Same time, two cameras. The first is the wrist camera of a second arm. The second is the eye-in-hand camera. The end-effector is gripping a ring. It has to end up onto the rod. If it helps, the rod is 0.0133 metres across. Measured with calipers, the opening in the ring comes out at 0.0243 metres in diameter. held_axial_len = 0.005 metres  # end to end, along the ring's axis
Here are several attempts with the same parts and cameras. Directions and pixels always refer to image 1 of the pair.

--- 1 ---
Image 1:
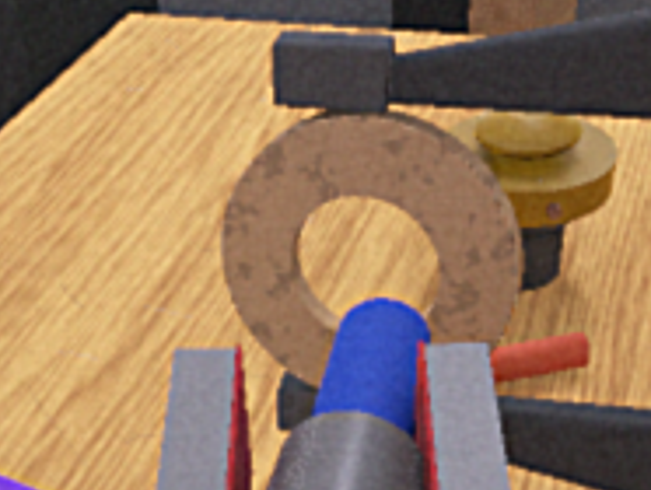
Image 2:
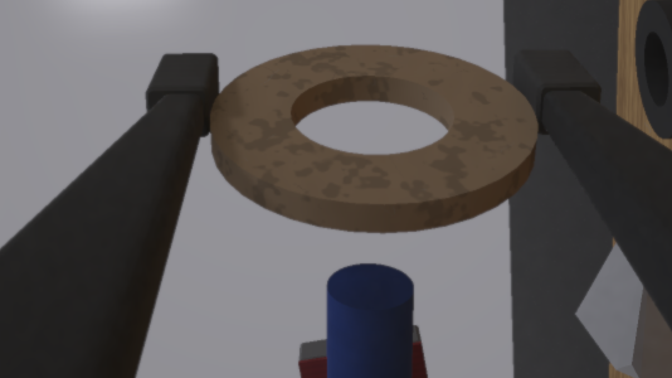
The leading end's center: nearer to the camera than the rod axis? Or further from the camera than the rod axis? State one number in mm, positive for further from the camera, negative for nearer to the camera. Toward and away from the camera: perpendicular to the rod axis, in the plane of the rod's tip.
1.4
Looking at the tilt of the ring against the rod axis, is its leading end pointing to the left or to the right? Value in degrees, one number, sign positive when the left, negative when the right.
7.4
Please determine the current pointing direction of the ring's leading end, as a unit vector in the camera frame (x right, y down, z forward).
[-0.30, 0.58, -0.75]

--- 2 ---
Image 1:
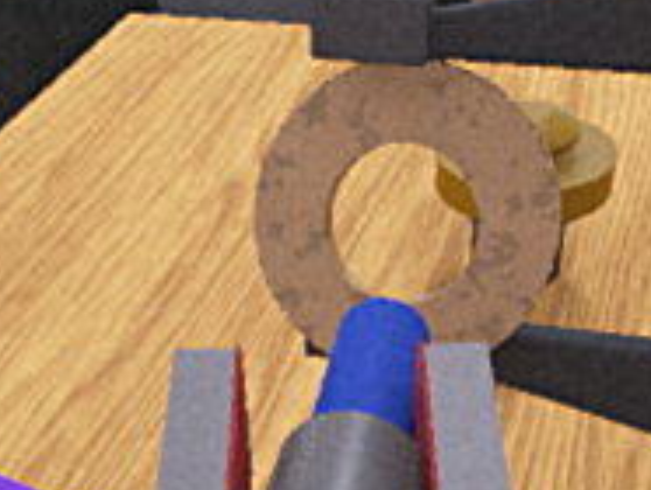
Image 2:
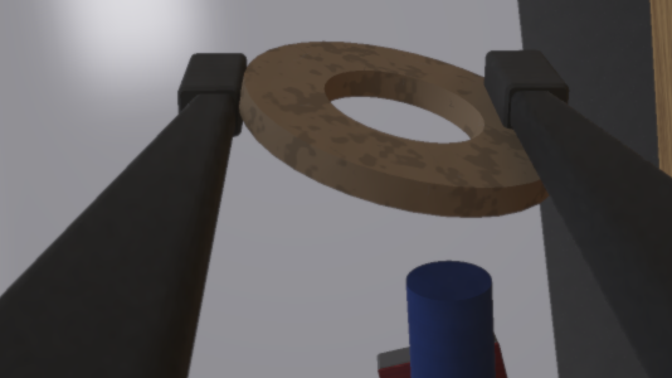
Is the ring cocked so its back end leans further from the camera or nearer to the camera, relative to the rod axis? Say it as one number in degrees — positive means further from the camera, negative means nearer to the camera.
14.6
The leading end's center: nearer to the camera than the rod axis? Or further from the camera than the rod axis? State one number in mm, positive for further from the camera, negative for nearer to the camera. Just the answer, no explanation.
-6.4
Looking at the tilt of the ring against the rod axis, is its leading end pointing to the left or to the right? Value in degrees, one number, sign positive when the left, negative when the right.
9.5
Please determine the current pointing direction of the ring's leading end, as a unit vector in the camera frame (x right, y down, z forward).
[-0.29, 0.35, -0.89]
